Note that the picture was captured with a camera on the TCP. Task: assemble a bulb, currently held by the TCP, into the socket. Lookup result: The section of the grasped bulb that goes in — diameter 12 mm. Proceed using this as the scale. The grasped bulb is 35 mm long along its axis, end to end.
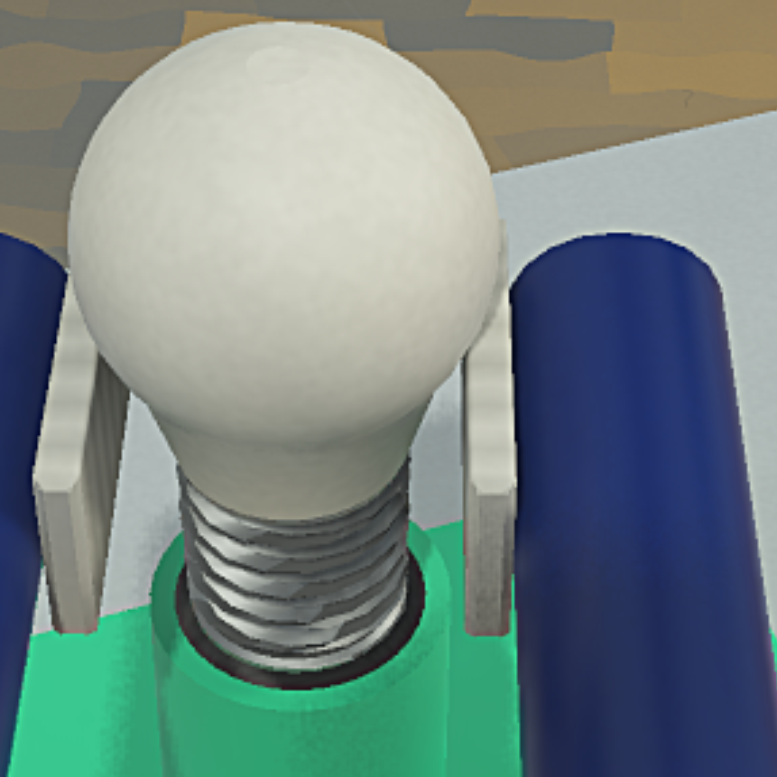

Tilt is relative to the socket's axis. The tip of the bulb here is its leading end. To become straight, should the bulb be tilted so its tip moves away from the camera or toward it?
It should be tilted so its tip moves toward the camera.
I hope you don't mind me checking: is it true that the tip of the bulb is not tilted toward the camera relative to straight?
Yes
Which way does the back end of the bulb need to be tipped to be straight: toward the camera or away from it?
The back end needs to be tipped away from the camera.
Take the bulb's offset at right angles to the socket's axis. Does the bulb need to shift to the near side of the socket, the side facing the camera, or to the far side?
far
